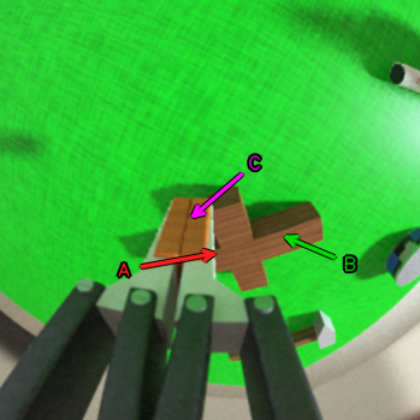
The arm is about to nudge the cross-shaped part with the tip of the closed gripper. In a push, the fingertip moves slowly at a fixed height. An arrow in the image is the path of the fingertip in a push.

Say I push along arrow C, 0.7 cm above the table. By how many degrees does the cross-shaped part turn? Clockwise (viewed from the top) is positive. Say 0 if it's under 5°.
-36
